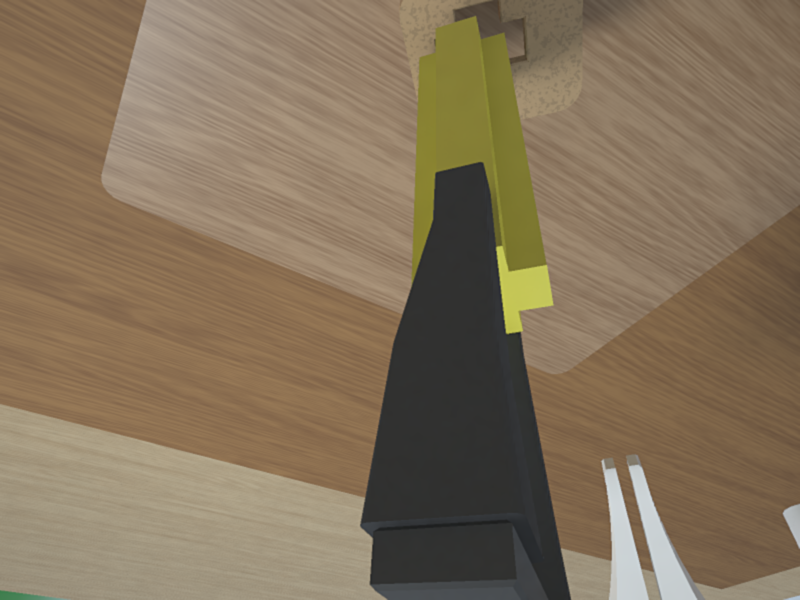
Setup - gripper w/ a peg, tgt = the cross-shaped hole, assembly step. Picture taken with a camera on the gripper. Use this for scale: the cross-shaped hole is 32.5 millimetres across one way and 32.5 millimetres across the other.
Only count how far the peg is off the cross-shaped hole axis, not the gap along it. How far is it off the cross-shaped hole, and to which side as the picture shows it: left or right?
7 mm to the left
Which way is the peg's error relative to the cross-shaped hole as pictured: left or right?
Left
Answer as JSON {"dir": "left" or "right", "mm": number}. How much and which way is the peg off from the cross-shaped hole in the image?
{"dir": "left", "mm": 7}
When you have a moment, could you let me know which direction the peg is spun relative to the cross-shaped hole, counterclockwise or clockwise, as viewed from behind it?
Counterclockwise
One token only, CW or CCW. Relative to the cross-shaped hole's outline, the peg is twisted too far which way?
CCW
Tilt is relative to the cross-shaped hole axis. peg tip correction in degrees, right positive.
-4
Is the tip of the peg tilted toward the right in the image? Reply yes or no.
yes
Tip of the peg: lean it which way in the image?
Left
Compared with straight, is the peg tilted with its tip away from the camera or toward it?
It's tilted with its tip toward the camera.
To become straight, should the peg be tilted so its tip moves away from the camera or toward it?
It should be tilted so its tip moves away from the camera.
